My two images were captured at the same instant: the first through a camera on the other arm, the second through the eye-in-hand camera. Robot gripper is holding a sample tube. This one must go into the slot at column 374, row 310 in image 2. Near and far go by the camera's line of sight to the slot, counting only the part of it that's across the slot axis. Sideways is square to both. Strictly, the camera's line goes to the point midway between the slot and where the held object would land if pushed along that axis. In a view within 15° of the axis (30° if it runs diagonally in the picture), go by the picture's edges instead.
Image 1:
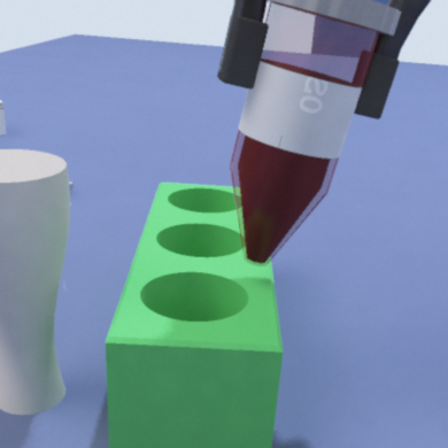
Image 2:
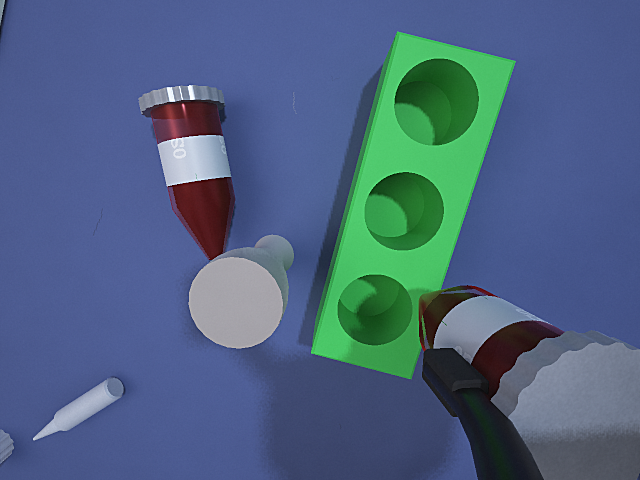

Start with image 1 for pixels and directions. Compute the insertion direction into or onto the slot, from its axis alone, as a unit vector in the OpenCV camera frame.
[-0.07, 0.88, 0.48]
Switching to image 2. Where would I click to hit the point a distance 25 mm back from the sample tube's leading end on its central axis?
(460, 327)
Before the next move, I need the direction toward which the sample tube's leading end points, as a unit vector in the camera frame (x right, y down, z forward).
[-0.13, -0.17, 0.98]
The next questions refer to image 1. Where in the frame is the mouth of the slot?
(194, 294)
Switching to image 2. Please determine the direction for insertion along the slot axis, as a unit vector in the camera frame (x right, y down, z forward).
[0.06, -0.17, 0.98]
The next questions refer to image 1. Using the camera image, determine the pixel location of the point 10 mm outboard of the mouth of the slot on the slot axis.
(196, 262)
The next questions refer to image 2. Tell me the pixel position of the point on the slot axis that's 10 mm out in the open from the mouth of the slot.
(377, 319)
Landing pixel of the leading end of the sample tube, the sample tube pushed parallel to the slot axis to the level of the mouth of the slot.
(423, 295)
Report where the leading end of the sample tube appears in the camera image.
(427, 301)
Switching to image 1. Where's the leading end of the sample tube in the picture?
(255, 261)
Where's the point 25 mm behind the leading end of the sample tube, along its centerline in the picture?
(278, 180)
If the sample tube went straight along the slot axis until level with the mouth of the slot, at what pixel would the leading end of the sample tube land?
(253, 281)
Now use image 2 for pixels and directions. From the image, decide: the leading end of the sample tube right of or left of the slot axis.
right
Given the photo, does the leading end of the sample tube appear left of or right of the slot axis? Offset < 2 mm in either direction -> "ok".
right
